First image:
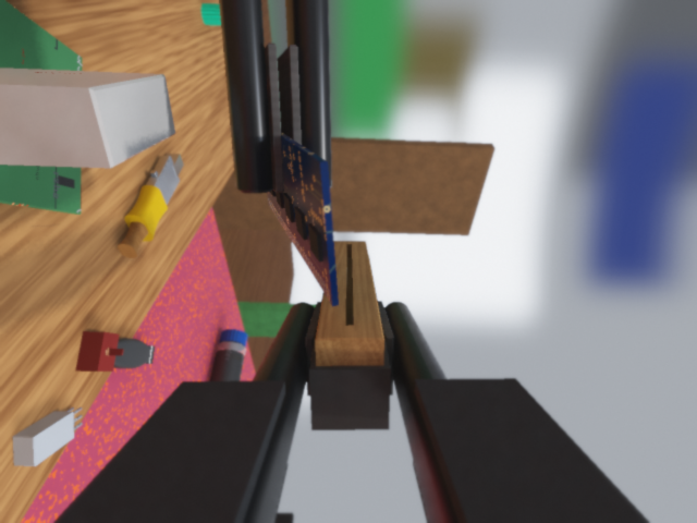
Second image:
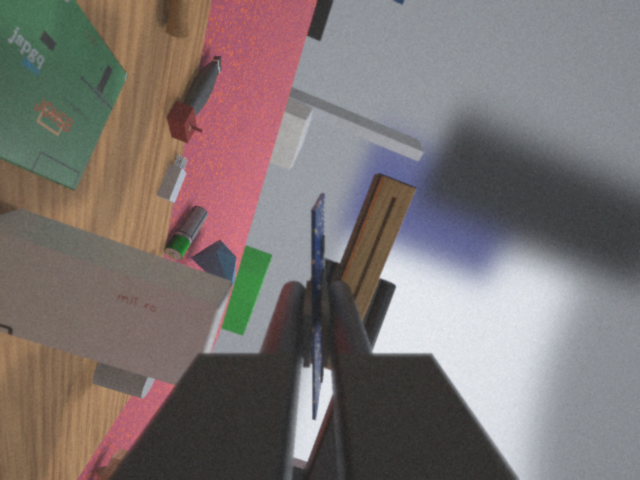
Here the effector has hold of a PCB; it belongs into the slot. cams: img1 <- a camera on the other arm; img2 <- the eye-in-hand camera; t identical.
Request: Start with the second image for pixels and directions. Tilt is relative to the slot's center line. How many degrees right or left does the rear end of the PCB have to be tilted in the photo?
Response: 6° right.
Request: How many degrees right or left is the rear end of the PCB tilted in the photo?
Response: 6° left.
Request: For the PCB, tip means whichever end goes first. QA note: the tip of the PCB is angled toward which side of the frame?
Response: Right
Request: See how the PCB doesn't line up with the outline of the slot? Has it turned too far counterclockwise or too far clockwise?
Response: counterclockwise
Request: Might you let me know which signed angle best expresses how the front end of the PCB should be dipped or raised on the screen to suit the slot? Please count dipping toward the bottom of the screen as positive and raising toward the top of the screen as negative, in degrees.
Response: +9°
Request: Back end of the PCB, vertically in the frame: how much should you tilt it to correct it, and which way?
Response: 9°, up
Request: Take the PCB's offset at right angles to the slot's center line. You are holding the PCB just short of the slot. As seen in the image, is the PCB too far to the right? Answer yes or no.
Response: No
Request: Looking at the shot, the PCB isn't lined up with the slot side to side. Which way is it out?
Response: Left
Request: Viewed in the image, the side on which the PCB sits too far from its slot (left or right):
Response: Left
